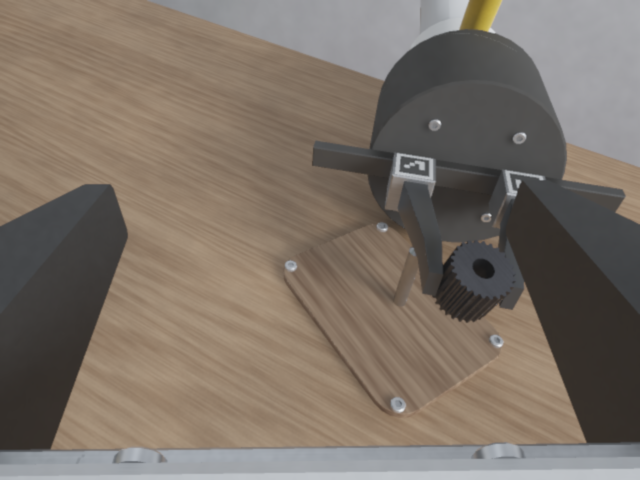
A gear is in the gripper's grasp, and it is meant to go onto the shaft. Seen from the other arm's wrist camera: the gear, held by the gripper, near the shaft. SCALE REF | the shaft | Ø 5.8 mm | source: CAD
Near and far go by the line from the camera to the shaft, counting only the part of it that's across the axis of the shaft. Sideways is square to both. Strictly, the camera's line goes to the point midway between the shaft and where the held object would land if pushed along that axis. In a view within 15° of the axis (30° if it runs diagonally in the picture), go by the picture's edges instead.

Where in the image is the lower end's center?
[460, 294]
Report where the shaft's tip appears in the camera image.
[417, 249]
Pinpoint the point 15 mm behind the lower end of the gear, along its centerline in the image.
[478, 273]
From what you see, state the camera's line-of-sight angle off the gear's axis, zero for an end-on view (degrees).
35.9 deg
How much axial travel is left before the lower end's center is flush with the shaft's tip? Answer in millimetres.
2.7 mm
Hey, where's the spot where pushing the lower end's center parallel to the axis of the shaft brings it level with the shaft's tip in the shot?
[458, 298]
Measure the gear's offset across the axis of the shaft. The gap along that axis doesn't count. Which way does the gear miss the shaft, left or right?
right
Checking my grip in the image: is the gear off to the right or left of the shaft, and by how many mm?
Right, 20.4 mm
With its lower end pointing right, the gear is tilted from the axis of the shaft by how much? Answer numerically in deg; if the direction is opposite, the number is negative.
-8.1
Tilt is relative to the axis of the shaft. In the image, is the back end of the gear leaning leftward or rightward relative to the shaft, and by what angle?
Rightward, 8.1°
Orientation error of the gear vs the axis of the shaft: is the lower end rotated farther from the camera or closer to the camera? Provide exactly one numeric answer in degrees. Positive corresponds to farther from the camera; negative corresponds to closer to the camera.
8.8
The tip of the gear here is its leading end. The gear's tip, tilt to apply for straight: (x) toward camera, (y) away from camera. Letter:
x
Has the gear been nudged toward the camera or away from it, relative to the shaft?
Toward it
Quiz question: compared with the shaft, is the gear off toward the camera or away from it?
Toward it
